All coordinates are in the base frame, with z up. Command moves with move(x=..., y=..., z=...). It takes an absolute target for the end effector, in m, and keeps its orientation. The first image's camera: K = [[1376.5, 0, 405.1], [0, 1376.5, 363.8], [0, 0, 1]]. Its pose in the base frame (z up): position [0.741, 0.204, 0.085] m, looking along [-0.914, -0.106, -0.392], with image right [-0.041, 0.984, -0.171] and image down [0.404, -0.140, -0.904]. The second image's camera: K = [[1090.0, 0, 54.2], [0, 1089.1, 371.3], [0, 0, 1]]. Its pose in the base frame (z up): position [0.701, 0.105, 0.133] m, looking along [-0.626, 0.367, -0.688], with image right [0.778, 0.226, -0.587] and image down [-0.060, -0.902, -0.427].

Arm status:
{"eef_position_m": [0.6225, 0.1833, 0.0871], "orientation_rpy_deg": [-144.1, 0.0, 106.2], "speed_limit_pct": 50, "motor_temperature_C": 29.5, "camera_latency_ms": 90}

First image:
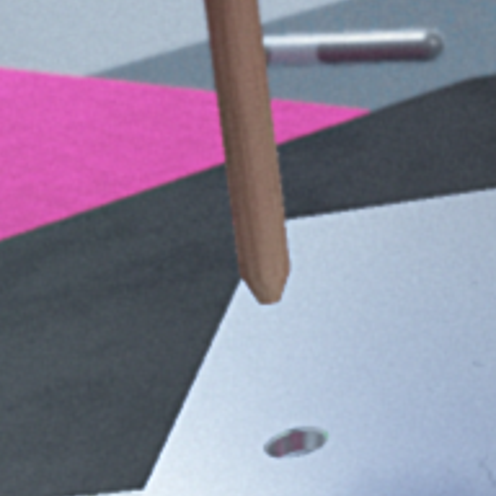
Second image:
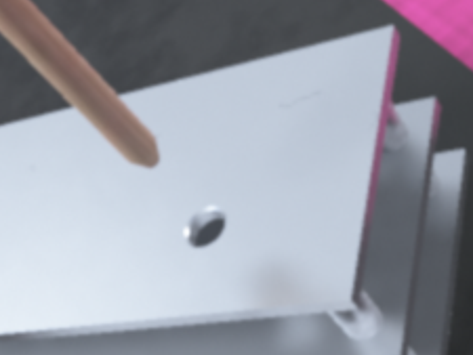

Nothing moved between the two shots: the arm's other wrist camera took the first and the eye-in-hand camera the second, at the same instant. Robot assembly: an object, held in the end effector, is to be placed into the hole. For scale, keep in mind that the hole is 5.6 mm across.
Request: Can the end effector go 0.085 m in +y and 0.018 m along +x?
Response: move(x=0.6405, y=0.2683, z=0.0871)
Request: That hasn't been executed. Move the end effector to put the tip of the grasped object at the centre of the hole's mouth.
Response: move(x=0.6218, y=0.1827, z=0.0728)
